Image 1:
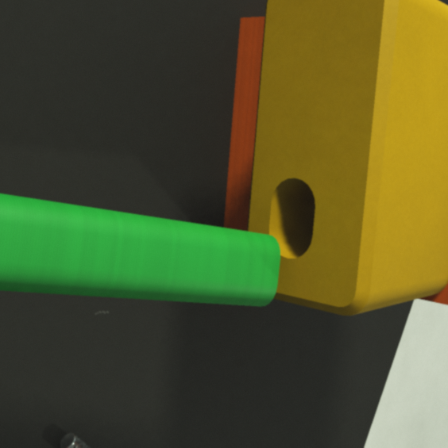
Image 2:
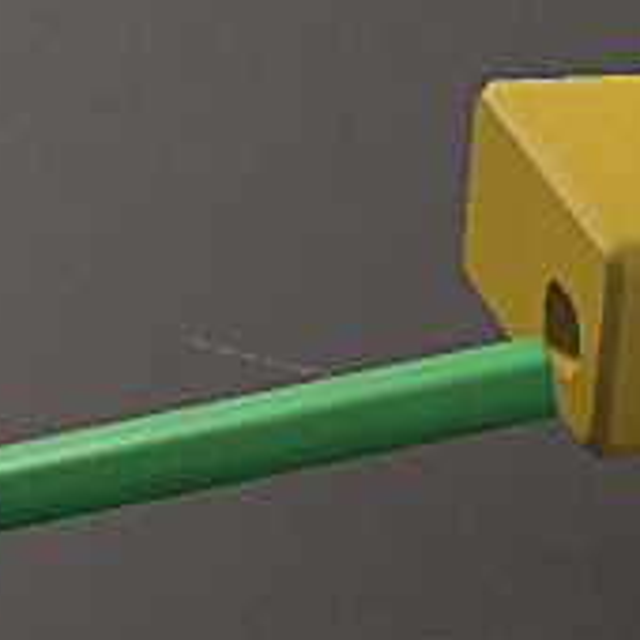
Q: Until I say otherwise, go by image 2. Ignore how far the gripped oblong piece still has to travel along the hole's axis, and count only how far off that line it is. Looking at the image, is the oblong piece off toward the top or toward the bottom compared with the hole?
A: It's off toward the bottom of the image.

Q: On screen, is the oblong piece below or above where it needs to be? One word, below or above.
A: below

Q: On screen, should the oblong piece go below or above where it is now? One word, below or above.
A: above

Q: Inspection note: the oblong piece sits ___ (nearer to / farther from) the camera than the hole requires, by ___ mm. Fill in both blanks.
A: Nearer to, 8 mm

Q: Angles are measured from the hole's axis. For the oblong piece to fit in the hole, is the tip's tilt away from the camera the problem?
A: No

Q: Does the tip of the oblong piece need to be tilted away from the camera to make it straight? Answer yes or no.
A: yes

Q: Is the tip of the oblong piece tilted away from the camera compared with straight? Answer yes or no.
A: no

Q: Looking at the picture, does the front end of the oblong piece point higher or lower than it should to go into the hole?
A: higher

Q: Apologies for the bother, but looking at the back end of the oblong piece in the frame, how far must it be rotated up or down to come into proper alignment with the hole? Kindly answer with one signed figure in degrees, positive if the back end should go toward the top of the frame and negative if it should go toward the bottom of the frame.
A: +8°
